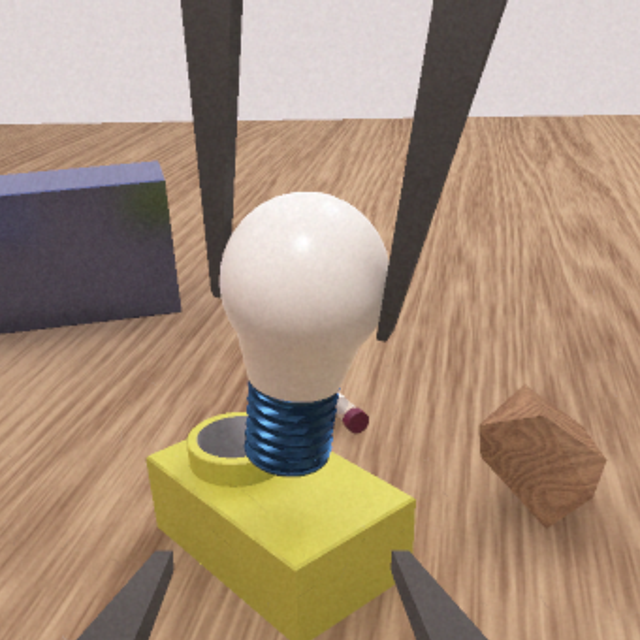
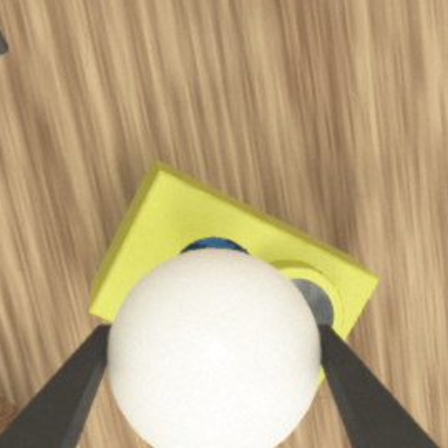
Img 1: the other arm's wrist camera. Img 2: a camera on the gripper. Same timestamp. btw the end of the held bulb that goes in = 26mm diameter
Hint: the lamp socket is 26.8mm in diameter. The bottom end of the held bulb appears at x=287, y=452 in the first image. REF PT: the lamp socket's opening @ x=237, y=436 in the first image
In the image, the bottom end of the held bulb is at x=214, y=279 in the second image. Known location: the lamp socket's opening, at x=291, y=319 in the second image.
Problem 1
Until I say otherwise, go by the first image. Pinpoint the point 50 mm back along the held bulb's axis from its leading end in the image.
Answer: x=303, y=295
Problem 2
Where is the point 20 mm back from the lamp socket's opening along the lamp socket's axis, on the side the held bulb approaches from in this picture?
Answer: x=231, y=381
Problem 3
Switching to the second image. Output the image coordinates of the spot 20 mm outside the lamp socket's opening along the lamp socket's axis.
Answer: x=310, y=345
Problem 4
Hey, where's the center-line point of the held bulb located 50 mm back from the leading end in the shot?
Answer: x=214, y=347
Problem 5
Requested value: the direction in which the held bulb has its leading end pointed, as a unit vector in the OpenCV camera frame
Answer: [0.00, -0.22, 0.98]
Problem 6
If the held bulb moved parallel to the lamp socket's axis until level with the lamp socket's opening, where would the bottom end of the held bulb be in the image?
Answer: x=209, y=271
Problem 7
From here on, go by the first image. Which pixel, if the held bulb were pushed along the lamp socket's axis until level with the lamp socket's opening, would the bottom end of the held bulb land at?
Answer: x=288, y=476
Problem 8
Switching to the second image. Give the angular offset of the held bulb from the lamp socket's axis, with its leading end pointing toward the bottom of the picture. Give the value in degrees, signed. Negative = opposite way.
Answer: 1
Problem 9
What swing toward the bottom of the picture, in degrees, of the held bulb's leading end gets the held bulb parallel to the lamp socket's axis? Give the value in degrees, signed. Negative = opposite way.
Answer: -1
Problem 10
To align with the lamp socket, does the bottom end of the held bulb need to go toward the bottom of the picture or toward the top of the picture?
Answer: down
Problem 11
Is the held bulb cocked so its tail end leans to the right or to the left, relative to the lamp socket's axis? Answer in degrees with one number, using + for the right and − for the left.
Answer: -8
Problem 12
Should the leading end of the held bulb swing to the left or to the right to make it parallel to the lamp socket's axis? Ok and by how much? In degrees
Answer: left, 8 degrees
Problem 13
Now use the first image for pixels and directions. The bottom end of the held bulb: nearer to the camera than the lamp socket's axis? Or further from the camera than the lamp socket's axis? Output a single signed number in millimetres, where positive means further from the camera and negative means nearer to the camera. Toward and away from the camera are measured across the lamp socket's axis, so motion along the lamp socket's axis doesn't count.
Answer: -26.0
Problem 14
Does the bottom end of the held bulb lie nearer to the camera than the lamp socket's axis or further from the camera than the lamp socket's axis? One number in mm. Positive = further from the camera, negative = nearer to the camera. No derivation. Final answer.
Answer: -26.0
